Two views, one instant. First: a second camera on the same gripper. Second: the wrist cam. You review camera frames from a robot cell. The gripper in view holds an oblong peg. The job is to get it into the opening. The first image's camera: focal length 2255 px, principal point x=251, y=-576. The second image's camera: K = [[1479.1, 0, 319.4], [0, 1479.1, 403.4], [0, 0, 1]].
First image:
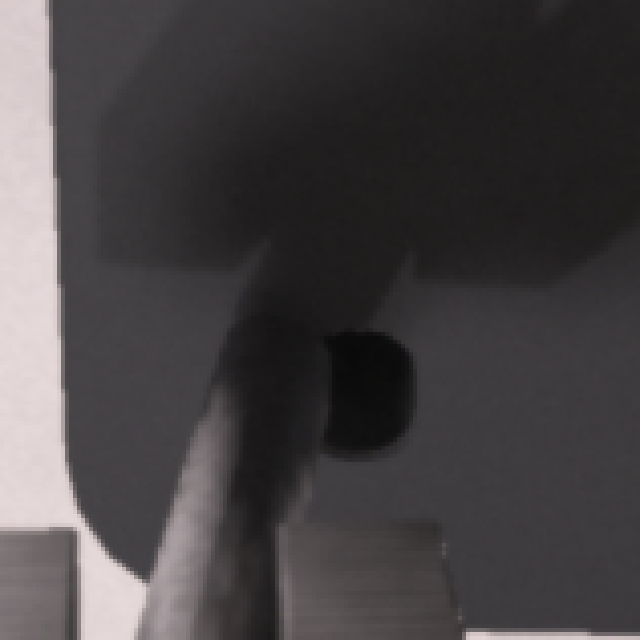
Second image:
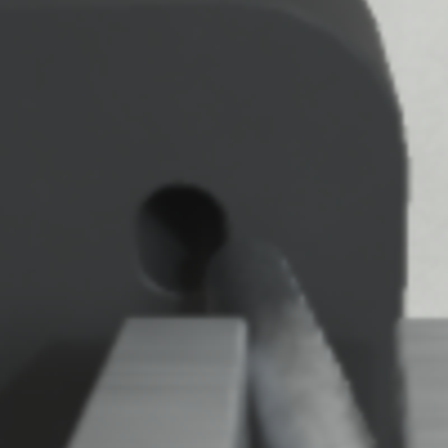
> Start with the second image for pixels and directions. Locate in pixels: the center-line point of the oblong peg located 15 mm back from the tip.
x=292, y=397
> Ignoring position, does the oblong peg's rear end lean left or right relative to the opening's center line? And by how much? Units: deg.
Right, 10°
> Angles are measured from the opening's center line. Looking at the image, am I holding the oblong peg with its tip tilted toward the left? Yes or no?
Yes
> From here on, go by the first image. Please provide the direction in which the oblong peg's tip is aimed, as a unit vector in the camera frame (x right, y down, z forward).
[0.20, -0.35, 0.92]
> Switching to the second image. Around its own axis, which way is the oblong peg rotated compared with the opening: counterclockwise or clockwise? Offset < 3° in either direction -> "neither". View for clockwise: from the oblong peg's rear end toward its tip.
neither
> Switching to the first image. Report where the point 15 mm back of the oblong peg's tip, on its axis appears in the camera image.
x=215, y=606
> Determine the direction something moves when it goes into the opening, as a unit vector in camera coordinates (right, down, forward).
[0.02, -0.36, 0.93]
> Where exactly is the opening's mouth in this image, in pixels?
x=359, y=396
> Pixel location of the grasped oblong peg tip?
x=276, y=374
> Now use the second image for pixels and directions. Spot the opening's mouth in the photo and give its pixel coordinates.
x=181, y=242
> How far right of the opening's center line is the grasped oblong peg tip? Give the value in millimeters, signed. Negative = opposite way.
4.7
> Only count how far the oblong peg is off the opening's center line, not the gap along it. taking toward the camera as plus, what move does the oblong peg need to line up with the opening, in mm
+2.8 mm
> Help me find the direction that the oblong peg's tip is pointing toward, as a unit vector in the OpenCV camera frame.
[-0.23, -0.52, 0.82]
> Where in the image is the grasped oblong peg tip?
x=246, y=289
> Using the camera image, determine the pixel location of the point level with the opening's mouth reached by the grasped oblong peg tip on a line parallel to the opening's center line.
x=246, y=278
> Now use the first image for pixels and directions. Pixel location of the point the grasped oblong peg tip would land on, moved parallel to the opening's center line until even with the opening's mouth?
x=276, y=351
